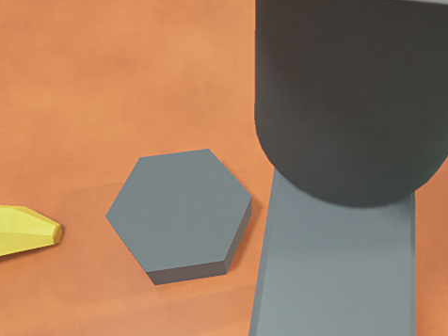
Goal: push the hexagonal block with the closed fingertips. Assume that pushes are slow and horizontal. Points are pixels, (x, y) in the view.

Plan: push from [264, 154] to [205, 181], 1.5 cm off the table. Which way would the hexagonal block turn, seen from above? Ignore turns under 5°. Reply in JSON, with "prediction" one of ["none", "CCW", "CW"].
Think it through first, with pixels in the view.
In the view, it goes mostly left.
The center of mass is at [182, 215].
The push's line passes above the center of mass.
Pushing left, above the center of mass, turns it counterclockwise.
Answer: {"prediction": "CCW"}
